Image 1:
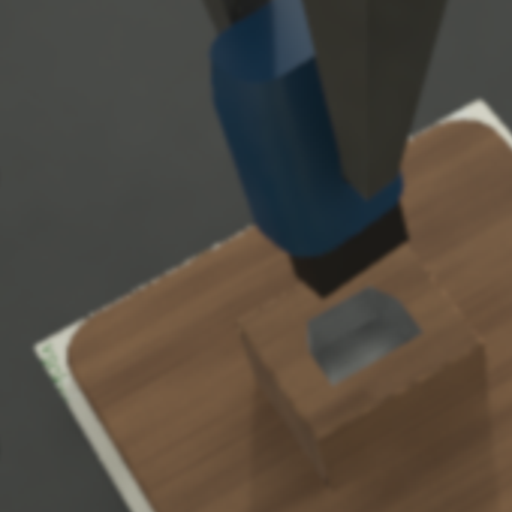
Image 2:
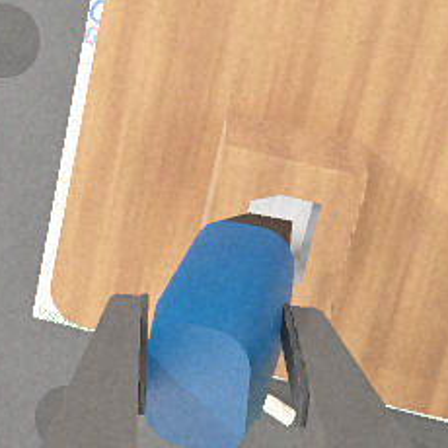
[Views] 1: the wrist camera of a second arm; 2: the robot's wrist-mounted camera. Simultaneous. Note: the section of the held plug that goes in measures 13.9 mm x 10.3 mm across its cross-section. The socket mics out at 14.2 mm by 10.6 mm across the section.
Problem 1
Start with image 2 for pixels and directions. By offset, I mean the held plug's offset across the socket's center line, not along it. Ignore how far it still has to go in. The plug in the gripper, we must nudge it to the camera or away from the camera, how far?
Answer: Away from the camera, 2.8 mm.
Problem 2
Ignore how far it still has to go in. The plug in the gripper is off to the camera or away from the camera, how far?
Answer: To the camera, 2.8 mm.
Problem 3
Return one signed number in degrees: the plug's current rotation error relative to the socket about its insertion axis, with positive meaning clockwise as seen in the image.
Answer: -8
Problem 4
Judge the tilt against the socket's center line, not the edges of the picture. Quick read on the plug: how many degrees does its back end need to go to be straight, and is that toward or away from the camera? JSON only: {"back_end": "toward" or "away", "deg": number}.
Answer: {"back_end": "away", "deg": 4}
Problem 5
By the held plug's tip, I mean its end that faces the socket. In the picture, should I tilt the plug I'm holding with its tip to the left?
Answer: Yes
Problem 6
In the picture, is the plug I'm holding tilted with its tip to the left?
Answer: No
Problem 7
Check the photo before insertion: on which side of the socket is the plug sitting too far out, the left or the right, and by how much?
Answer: The left, 3.7 mm
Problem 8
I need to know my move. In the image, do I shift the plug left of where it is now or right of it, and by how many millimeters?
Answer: Right of it, 3.7 mm
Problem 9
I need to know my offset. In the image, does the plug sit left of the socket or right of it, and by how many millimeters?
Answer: Left of it, 3.7 mm
